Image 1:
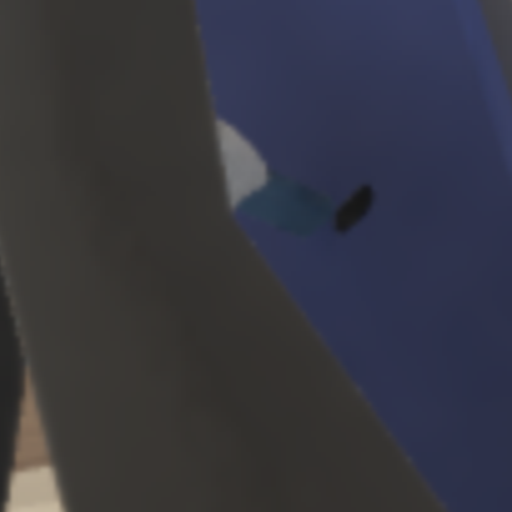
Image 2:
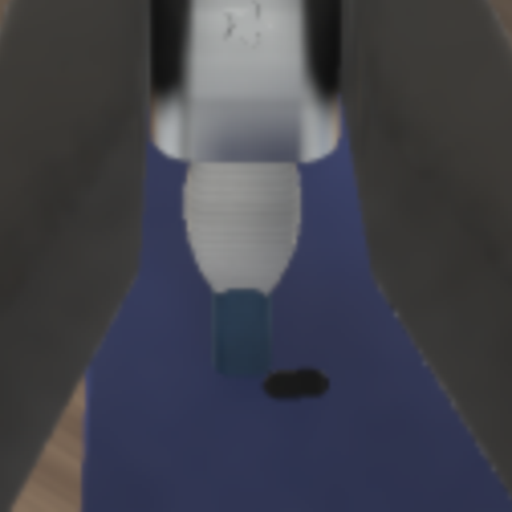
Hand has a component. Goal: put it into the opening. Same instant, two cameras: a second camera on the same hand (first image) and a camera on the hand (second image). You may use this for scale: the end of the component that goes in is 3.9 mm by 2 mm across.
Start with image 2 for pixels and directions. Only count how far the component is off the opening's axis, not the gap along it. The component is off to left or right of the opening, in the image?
Left

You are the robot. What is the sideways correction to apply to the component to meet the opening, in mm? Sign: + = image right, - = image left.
+3.4 mm

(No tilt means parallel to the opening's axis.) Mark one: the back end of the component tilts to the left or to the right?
right

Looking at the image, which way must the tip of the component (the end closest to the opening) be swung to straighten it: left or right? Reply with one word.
right

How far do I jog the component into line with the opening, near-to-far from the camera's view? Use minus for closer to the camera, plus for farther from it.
-1.5 mm

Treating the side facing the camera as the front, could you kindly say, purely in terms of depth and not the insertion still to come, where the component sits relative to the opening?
Behind it

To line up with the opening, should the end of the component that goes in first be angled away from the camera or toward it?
away

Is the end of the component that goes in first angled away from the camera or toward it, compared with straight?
toward
